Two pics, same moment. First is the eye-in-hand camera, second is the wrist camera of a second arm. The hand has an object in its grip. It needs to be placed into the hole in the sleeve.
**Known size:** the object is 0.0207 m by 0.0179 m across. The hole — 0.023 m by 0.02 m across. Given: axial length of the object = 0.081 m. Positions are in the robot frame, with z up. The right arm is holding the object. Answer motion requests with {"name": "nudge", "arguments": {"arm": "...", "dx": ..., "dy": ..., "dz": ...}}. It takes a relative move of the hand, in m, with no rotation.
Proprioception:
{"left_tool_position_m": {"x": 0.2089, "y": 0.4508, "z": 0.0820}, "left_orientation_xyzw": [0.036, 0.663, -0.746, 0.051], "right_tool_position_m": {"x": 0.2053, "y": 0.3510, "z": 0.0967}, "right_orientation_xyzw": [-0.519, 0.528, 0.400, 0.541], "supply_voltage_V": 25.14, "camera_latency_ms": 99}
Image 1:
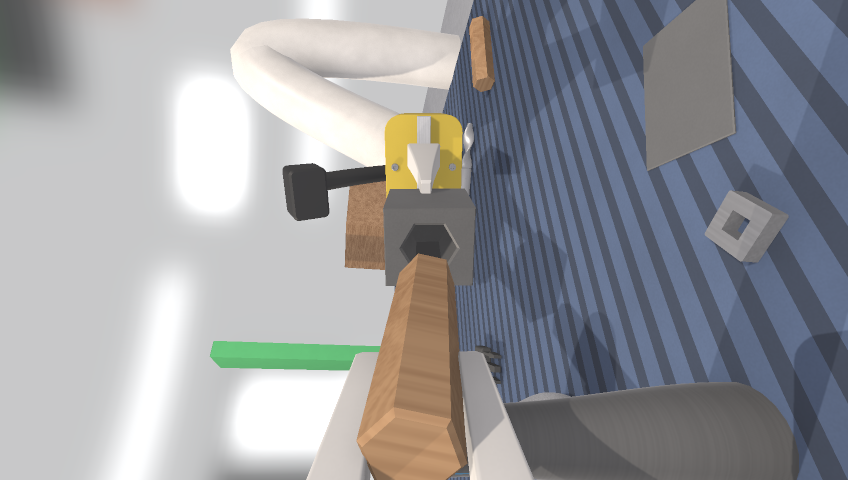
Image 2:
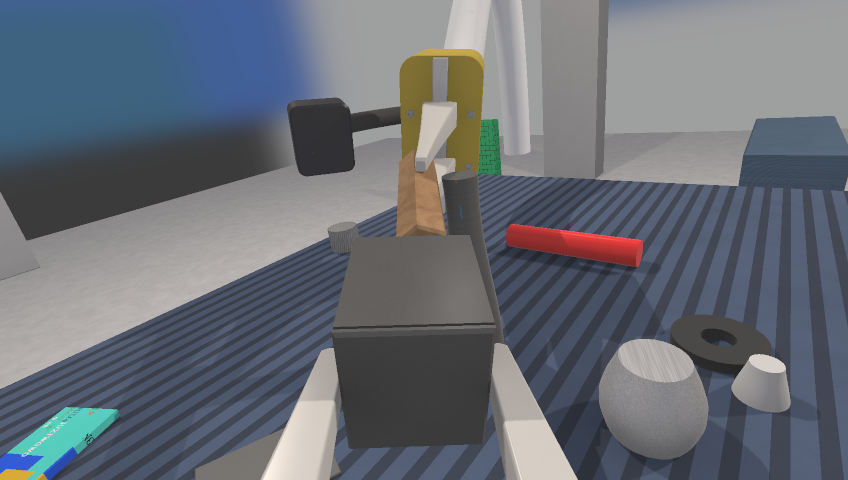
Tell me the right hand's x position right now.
0.2053 m
